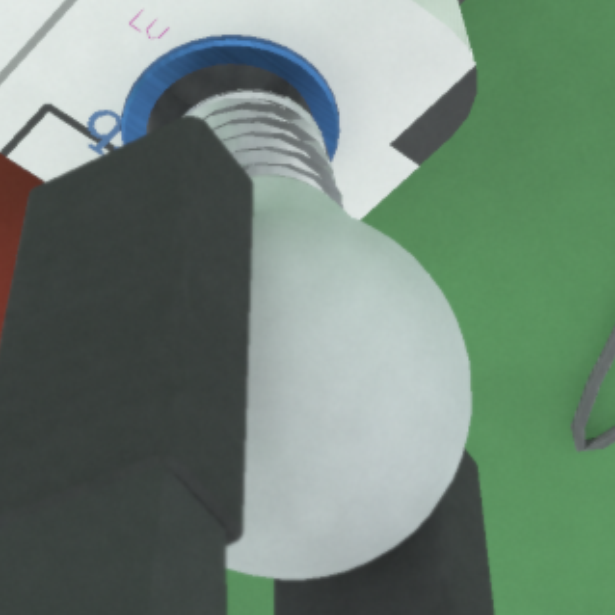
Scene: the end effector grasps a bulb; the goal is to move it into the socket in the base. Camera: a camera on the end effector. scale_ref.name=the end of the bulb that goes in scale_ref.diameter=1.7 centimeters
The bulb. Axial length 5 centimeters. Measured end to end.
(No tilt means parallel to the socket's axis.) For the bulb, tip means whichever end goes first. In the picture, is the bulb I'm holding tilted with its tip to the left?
Yes
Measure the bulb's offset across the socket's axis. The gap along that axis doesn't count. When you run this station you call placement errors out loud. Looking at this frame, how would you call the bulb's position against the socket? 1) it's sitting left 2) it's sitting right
2
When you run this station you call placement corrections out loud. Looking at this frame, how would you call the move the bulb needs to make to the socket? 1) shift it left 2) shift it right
1
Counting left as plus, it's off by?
-1 mm
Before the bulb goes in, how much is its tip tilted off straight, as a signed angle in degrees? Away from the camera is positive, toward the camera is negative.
+4°
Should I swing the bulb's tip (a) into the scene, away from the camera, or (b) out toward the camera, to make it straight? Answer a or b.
b
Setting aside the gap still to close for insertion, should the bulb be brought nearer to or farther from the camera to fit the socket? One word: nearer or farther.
farther
